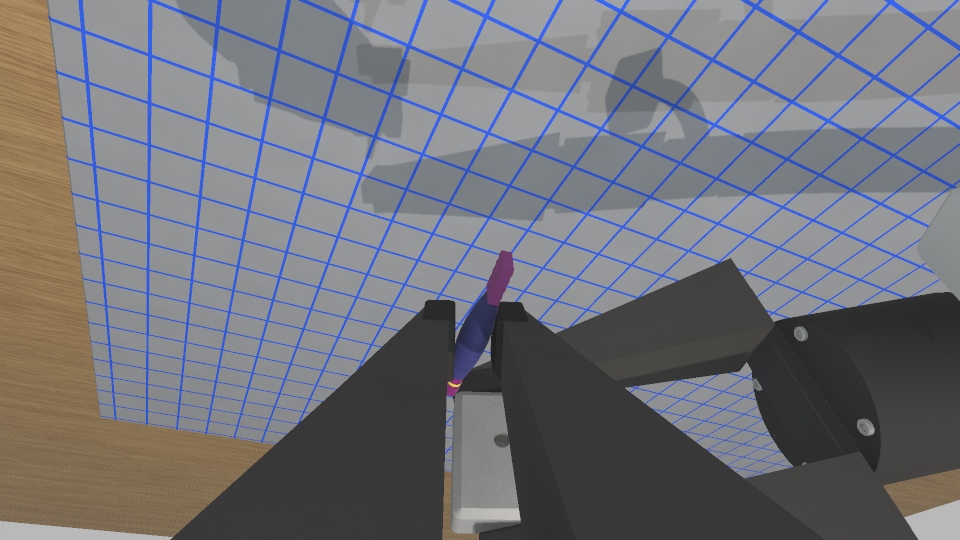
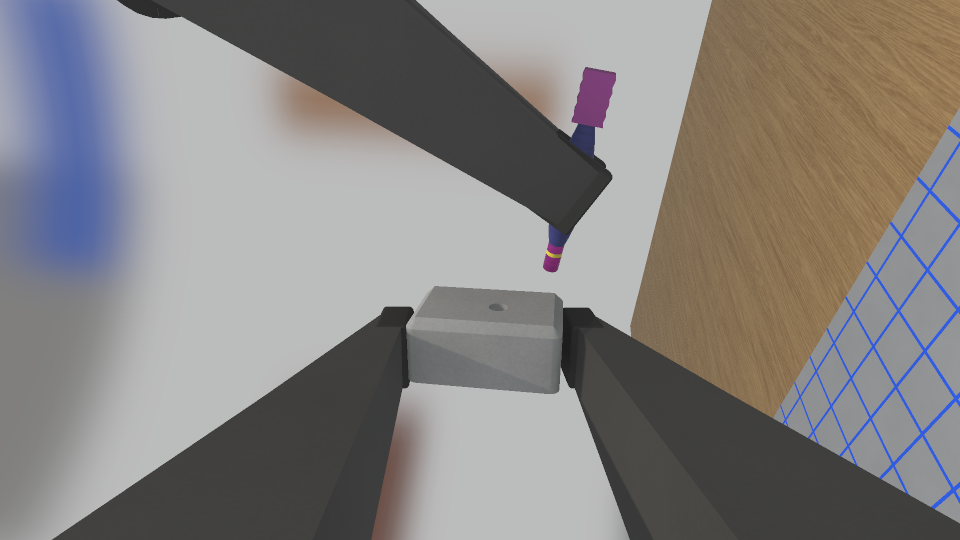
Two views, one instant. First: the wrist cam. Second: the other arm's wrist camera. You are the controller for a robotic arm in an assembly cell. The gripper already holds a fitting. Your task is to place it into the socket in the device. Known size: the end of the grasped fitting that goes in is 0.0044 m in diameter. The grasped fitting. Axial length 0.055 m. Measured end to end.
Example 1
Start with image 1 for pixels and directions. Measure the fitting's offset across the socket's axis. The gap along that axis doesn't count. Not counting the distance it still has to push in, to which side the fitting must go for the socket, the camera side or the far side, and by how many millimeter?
To the camera side, 10.0 mm.

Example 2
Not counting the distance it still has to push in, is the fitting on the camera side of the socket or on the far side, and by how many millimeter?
On the far side, 10.0 mm.

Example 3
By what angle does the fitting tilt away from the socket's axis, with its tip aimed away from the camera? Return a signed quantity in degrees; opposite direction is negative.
-12

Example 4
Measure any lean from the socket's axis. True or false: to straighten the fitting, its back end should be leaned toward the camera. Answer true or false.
true

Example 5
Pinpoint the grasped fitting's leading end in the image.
(450, 390)

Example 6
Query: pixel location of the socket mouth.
(502, 439)

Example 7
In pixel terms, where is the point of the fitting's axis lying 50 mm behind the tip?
(501, 273)

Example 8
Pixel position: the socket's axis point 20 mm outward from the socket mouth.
(510, 411)

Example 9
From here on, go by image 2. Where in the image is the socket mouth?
(498, 307)

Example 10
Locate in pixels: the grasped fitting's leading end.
(550, 268)

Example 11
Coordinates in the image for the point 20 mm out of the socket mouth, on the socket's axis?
(499, 234)

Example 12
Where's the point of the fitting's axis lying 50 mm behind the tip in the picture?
(595, 91)

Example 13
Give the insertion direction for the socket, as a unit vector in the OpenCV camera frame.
[0.00, 0.94, 0.33]

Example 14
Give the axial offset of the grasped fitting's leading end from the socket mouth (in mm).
5.9 mm

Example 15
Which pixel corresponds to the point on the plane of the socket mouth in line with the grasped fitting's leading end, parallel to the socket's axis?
(549, 287)

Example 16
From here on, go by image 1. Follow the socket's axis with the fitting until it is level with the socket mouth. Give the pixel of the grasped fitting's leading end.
(449, 399)

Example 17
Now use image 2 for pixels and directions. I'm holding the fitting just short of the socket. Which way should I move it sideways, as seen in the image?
Left.

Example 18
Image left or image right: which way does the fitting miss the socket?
Image right
